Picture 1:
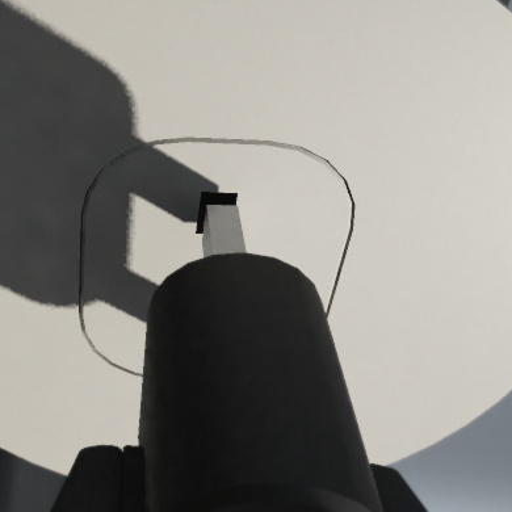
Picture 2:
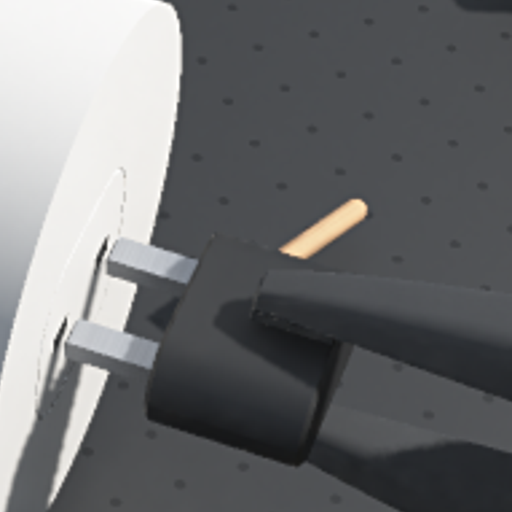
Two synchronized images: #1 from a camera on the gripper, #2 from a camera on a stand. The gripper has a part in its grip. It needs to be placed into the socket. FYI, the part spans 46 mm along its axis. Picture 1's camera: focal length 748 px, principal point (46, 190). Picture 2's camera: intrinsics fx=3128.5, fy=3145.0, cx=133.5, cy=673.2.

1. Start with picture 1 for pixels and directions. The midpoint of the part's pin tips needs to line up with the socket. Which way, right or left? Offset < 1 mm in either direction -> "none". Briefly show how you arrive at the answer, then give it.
Tip at (210, 283), socket at (206, 275)
Gap along the axis ≈ 1.8 mm
Pushed straight in, it lands at (209, 275)
Its miss has a component of 2.6 px right
Scale that way ≈ 7.1 px/mm
Offset = 2.6 / 7.1 = 0.4 mm
=> none
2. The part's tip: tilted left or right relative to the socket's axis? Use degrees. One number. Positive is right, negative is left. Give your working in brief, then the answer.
Tip at (210, 283)
30 mm back along its center line: (232, 469)
If it were straight, that would be at (233, 469)
The difference has a component of 0.8 px left
At about 9.39 px/mm, that's 0.8 / 9.39 = 0.1 mm
Its rear end leans asin(0.1 / 30) = 0° that way
=> 0
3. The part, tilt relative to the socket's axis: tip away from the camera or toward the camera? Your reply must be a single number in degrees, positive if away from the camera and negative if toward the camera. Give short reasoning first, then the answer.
Tip at (210, 283)
30 mm back along its center line: (232, 469)
If it were straight, that would be at (233, 469)
The difference has a component of 0.1 px toward the camera
At about 5.62 px/mm, that's 0.1 / 5.62 = 0.0 mm
Its rear end leans asin(0.0 / 30) = 0° that way
=> 0
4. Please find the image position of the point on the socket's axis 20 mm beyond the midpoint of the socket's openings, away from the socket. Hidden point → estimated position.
(220, 384)
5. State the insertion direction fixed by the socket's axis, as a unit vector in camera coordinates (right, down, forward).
[0.09, -0.57, 0.81]
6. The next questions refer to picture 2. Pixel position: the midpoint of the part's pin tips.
(90, 295)
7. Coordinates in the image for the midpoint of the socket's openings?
(81, 294)
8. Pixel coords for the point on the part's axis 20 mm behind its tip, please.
(195, 328)
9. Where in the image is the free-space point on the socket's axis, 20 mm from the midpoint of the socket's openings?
(186, 327)
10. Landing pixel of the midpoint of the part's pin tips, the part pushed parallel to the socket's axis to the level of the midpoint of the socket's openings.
(81, 292)
